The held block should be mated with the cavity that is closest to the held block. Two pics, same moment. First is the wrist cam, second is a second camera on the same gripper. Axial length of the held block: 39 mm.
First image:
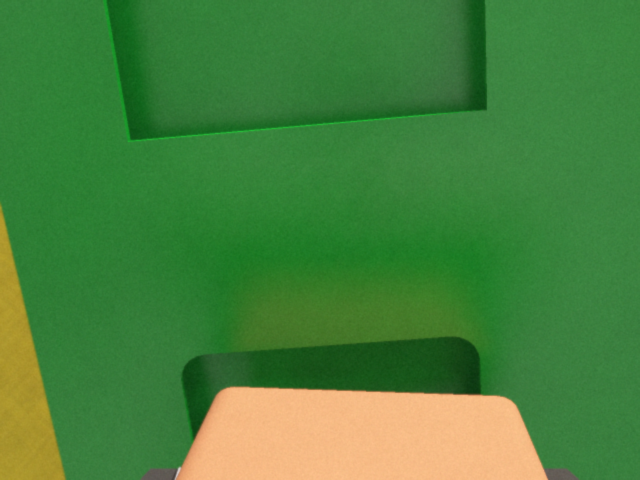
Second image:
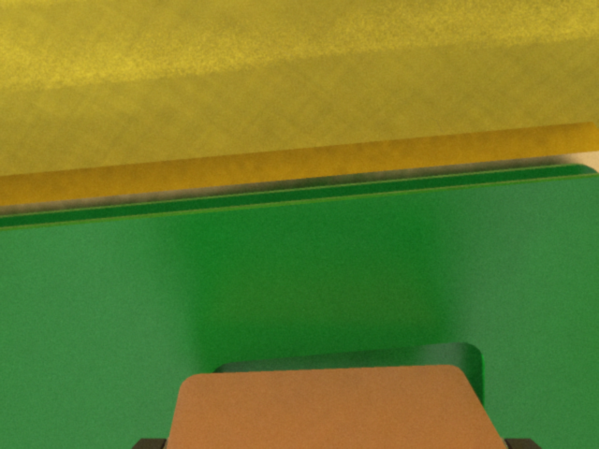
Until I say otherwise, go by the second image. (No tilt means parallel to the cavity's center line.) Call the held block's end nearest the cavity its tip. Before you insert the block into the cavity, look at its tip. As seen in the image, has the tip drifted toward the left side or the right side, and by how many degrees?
The left side, 3 degrees
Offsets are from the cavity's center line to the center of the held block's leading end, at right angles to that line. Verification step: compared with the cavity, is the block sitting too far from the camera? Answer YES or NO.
NO
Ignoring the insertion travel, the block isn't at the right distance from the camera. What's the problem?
It's too close to the camera.
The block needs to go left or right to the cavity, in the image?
Right
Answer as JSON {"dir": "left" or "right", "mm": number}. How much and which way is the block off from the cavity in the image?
{"dir": "left", "mm": 5.8}
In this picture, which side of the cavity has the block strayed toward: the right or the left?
It has strayed toward the left.
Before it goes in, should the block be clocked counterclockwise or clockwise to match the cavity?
counterclockwise
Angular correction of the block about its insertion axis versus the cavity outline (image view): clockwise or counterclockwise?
counterclockwise
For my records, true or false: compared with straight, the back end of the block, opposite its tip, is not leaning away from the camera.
False
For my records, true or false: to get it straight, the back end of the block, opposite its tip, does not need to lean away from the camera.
True
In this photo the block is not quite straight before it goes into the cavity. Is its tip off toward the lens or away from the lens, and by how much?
Toward the lens, 2°
